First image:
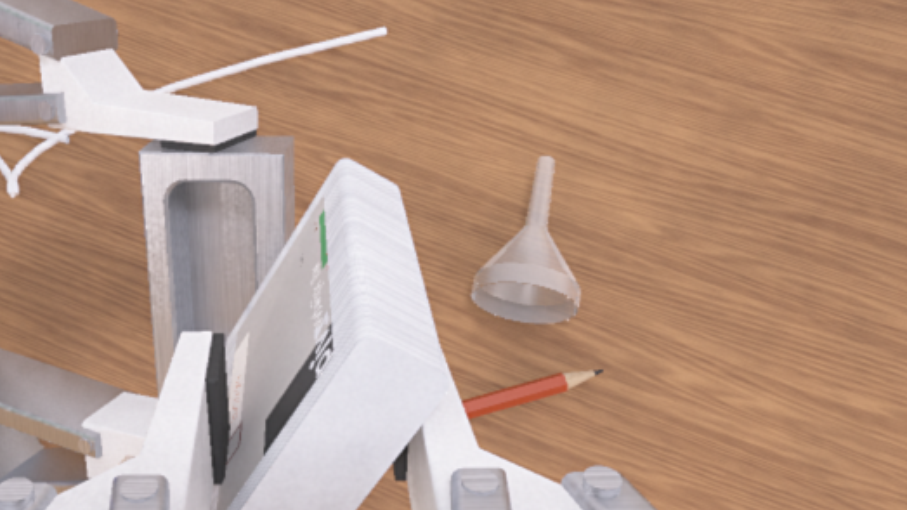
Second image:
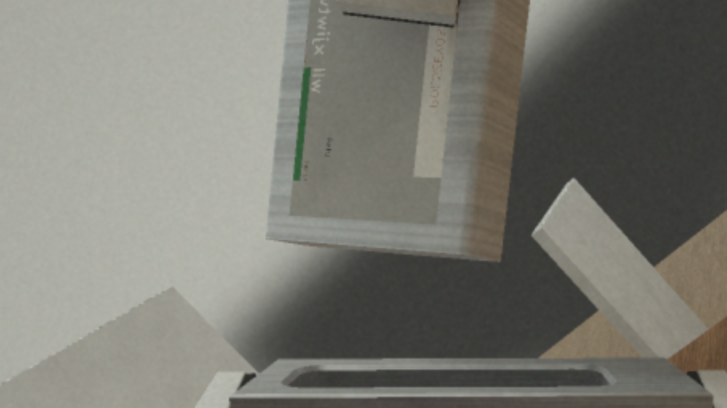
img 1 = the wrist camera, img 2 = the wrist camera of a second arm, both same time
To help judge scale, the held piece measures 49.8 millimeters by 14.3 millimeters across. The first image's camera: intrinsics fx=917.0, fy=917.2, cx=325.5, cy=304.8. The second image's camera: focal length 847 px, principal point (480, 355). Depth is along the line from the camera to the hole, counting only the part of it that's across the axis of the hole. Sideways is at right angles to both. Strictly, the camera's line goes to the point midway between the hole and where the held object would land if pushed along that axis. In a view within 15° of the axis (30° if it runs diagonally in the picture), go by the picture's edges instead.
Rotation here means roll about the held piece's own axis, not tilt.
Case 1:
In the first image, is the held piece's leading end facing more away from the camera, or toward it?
Away
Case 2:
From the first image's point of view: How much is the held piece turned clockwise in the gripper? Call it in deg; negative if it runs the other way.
31
